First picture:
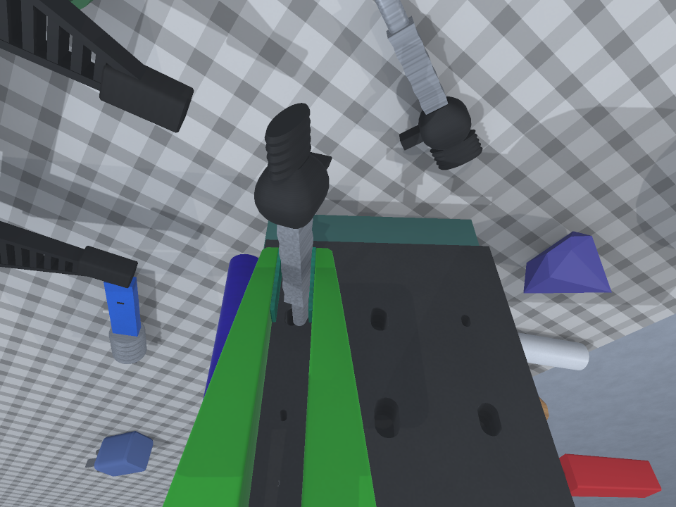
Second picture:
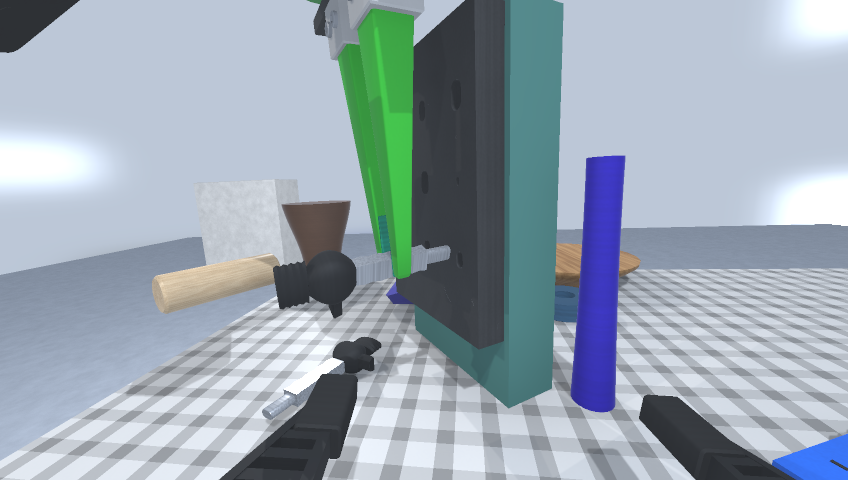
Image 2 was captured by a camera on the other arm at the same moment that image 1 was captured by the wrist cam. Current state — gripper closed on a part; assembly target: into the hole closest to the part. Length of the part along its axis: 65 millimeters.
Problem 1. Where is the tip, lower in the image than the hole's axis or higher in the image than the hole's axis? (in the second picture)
higher
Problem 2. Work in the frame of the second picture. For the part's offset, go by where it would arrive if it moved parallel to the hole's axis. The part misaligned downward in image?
No
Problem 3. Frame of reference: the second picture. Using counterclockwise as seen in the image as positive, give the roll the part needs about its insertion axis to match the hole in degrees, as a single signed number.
20.4
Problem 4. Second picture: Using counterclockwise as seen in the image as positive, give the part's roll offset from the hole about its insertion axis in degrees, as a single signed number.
-20.4
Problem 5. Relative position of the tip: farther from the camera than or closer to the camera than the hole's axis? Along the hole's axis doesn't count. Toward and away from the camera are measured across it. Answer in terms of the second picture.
farther
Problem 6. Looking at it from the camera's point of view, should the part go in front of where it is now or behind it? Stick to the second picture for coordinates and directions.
front
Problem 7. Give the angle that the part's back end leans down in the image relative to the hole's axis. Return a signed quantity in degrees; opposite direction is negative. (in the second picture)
2.8
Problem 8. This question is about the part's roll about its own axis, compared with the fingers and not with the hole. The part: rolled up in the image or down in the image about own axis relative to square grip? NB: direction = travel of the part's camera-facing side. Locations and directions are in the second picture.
down
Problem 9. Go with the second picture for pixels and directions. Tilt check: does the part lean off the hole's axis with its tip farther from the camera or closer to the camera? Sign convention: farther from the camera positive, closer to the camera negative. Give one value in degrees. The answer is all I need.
0.5
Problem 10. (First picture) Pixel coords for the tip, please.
[301, 318]
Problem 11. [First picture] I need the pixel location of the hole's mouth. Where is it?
[292, 316]
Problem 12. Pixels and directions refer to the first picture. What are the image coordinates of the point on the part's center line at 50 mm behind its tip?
[292, 180]
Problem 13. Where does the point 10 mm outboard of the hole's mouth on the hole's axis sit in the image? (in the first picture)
[291, 296]
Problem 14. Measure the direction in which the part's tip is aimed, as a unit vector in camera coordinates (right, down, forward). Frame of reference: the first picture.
[-0.02, 0.72, 0.69]
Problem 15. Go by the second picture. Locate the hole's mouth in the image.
[459, 259]
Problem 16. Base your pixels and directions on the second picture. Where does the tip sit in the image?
[447, 252]
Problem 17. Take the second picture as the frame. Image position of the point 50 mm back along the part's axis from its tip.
[323, 278]
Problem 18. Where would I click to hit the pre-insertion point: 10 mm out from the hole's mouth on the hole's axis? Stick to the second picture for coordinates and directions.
[438, 263]
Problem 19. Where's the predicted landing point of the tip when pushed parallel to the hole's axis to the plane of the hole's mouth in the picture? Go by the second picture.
[455, 251]
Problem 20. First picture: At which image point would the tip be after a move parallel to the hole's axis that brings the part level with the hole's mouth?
[301, 325]
